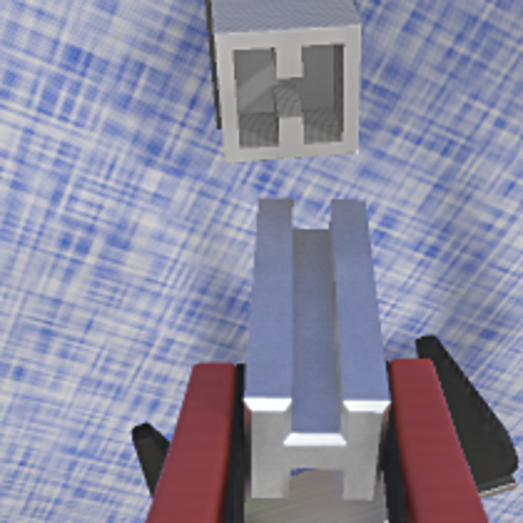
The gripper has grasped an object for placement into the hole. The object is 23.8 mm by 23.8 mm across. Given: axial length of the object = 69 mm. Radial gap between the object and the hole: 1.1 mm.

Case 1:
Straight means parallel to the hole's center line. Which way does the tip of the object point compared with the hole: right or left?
Right

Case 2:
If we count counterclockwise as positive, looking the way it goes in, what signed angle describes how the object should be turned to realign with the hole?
3°

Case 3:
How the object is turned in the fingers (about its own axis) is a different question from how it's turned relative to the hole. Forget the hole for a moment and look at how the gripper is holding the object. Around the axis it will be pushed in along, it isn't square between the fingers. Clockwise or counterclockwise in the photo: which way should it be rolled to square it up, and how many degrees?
counterclockwise, 3 degrees

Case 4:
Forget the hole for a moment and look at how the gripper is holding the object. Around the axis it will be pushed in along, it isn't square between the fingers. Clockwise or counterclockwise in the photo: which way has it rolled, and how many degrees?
clockwise, 3 degrees

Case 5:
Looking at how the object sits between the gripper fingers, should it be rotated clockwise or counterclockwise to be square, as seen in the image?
Counterclockwise

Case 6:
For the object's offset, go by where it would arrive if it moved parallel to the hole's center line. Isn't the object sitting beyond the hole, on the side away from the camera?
Yes

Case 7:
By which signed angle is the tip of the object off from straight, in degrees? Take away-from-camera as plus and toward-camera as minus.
+6°
